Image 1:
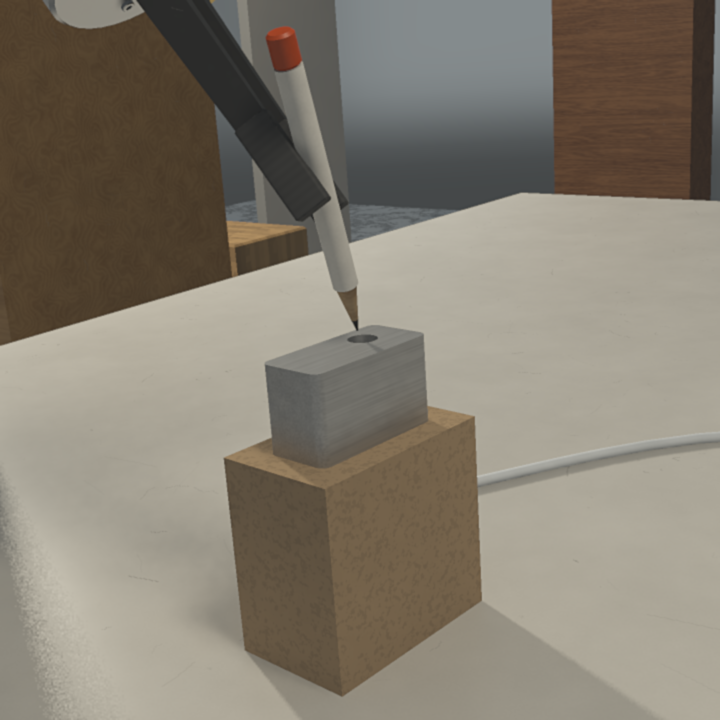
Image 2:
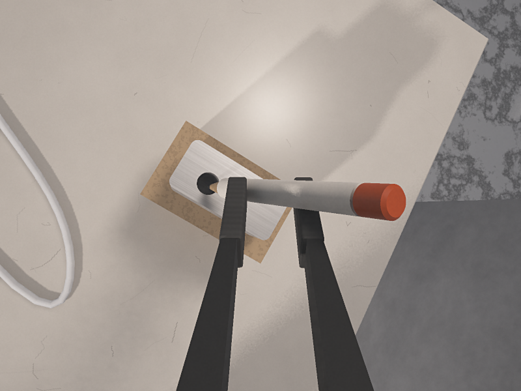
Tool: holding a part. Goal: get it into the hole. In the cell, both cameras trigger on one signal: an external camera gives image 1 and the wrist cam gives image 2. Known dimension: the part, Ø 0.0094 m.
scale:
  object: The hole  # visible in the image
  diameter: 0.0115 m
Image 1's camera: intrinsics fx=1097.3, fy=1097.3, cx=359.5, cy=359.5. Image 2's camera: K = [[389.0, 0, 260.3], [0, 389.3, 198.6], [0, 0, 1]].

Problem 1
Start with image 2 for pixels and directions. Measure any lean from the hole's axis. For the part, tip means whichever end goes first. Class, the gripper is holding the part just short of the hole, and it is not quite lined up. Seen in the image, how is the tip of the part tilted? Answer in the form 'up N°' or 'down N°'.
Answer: up 5°
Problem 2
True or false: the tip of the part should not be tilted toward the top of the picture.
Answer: True
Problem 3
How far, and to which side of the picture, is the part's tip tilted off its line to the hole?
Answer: 20° to the left
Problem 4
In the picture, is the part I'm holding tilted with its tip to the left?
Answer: Yes
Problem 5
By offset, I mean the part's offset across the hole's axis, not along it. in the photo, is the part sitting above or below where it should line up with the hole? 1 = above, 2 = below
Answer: 2
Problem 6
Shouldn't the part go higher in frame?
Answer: Yes
